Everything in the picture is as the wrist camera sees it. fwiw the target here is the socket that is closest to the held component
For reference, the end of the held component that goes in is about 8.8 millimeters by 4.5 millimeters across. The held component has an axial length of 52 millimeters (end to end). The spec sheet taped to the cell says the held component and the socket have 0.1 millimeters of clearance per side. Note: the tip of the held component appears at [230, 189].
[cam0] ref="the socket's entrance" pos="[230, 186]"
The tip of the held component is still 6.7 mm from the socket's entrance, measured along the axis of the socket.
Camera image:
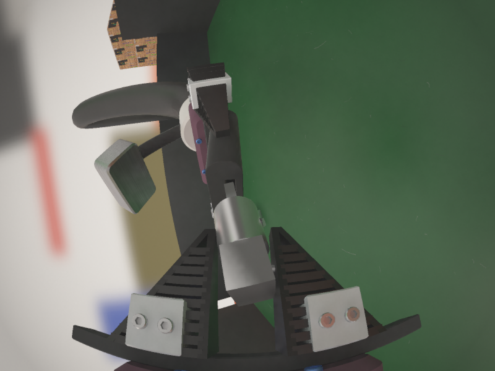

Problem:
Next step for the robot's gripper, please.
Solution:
Tilt the held component's back end 7.1° left and 5.4° away from the camera, pivoting on its leading end. Twist it 6.8° clockwise, as seen from its back end. Shift the held component 5 mm away from the camera. Then guide it straight in.

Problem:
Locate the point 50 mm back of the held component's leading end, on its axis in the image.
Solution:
[252, 288]

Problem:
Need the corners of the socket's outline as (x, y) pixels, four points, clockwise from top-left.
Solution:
[225, 180], [234, 179], [235, 191], [226, 192]

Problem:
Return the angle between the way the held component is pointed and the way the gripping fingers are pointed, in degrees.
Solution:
11.7°

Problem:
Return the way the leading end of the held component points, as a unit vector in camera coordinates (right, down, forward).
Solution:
[-0.19, -0.65, 0.74]

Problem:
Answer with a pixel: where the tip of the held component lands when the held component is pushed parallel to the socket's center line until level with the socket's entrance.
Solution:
[229, 179]

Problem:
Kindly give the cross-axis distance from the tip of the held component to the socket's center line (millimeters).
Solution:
5 mm
